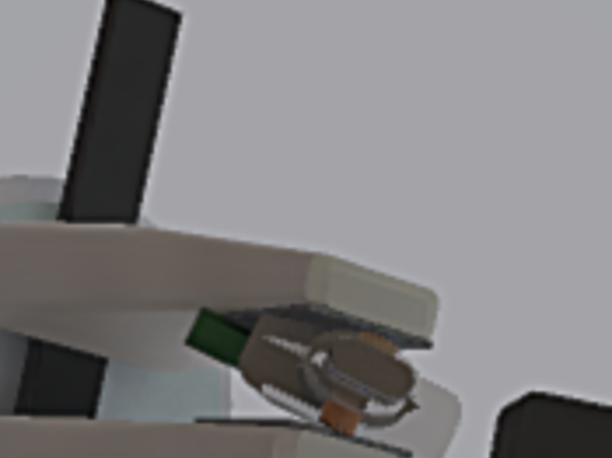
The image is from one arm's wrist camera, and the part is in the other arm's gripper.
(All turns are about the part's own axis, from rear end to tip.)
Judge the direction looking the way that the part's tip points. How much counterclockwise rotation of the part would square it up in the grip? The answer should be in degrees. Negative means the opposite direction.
-15

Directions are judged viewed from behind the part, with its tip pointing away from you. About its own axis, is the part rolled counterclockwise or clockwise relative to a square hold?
counterclockwise

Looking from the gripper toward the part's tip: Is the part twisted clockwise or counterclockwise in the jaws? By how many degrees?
15° counterclockwise
